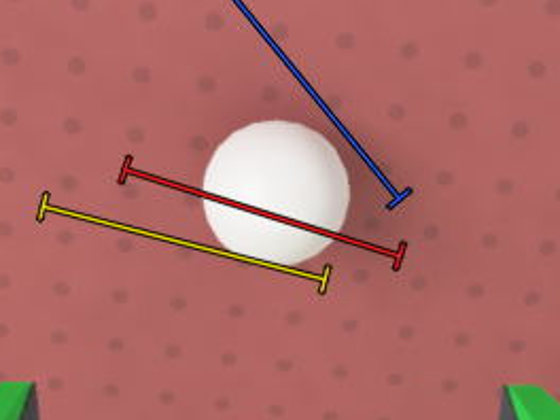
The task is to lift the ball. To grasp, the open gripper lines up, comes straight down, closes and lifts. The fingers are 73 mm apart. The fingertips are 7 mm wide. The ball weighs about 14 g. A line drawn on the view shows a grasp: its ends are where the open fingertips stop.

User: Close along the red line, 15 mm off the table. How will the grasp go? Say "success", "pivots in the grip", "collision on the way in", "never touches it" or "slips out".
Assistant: success
